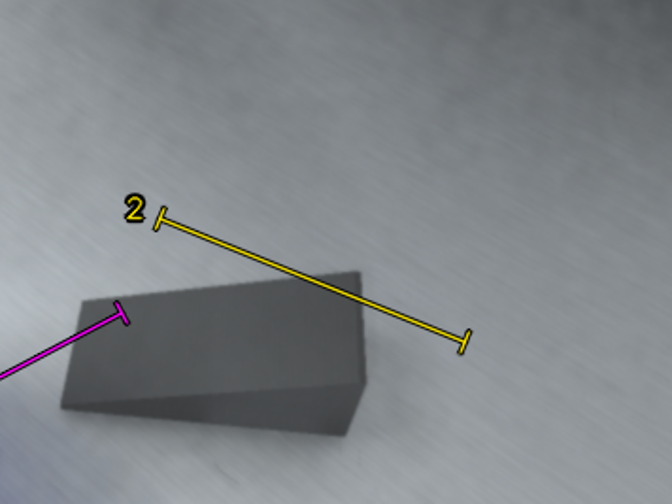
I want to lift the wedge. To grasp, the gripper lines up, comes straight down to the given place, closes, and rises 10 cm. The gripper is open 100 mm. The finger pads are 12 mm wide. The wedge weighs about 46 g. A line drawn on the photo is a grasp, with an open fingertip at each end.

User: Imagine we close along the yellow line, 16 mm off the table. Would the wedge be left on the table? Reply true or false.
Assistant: true
